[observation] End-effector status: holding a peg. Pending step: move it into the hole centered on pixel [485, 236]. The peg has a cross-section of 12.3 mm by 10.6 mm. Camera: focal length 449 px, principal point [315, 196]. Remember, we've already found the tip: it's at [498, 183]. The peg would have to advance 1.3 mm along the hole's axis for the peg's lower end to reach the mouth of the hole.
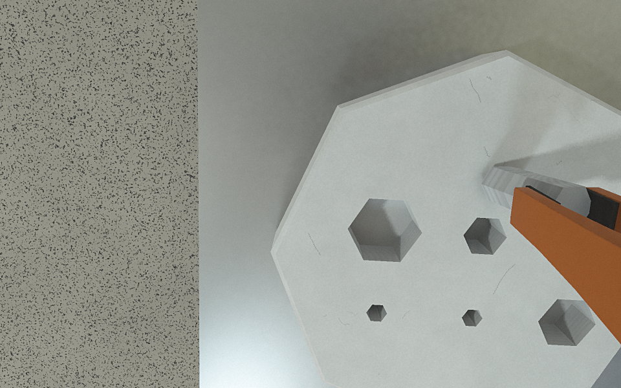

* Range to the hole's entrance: 15.7 cm
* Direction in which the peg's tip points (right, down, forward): [-0.19, -0.23, 0.95]
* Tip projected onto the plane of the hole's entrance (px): [497, 182]

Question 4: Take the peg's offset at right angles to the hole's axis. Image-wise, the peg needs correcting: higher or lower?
Lower

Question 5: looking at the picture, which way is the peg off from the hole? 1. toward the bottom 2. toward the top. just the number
2

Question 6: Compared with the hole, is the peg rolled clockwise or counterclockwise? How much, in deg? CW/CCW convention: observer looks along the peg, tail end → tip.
Counterclockwise, 3°

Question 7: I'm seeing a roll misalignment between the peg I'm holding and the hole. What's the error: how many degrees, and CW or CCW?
3° CCW

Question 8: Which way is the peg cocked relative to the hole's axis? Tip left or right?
Left

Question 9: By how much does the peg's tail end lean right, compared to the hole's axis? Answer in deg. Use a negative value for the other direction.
11
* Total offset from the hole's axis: 18.1 mm
